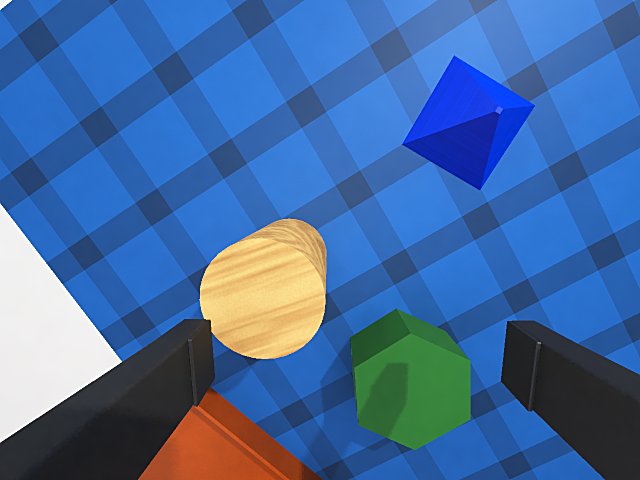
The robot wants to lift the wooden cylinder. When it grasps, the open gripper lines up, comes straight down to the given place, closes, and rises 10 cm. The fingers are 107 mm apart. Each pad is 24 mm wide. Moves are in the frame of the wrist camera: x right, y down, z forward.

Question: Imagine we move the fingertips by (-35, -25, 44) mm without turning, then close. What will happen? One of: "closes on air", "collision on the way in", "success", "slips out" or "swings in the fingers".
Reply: success

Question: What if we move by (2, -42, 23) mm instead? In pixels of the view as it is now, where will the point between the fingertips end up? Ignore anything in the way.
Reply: (354, 237)

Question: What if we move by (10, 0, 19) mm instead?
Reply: (374, 333)

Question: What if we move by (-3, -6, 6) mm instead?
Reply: (345, 330)

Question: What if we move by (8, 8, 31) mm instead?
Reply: (364, 340)

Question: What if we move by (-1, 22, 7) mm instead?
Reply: (350, 399)

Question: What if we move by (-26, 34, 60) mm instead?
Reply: (298, 367)

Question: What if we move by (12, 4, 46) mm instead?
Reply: (368, 324)
